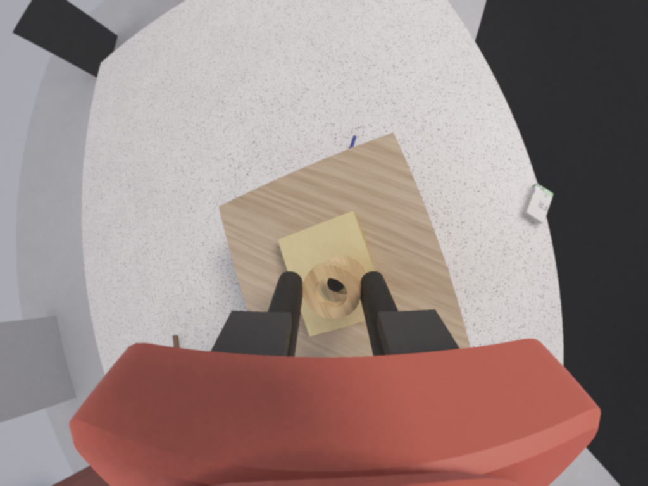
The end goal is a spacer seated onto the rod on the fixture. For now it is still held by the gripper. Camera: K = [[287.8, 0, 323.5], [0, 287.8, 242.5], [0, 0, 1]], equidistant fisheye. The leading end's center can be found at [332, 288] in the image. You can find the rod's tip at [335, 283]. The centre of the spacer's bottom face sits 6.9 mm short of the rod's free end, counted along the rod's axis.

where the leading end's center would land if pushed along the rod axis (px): [335, 286]
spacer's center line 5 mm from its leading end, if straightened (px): [330, 289]
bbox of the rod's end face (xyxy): [327, 274, 344, 291]

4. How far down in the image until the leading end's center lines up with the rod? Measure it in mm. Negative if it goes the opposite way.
-2.0

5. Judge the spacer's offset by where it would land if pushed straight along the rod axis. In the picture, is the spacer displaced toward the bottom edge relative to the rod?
Yes
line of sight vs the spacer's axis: 28°
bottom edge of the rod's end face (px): [335, 291]

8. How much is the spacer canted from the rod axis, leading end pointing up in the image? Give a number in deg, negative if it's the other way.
20

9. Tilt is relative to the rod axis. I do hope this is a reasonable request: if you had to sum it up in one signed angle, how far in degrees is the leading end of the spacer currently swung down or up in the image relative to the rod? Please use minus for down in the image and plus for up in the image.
+20°
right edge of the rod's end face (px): [344, 283]
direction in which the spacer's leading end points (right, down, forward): [0.21, -0.29, 0.93]
